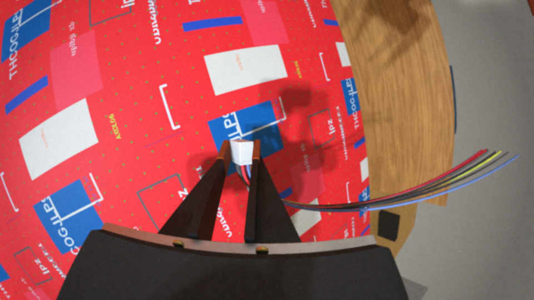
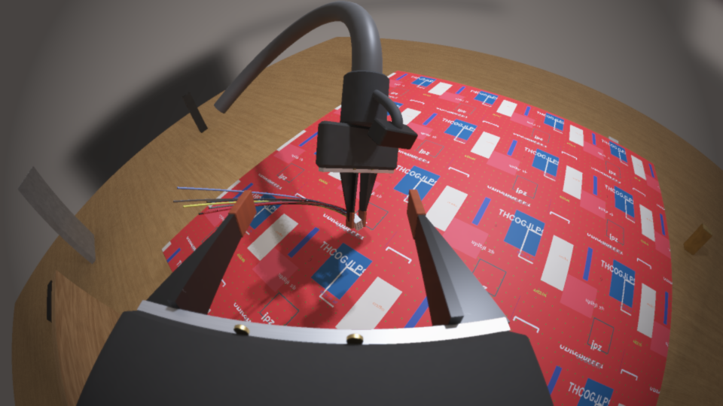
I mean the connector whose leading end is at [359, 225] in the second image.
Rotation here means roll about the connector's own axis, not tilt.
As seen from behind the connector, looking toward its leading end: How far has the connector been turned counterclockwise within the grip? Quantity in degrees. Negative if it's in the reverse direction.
-31
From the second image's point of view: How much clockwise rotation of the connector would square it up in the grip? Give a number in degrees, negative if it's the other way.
31
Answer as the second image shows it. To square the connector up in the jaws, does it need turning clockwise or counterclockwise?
Clockwise
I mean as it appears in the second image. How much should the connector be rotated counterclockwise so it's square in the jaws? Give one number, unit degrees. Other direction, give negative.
-31
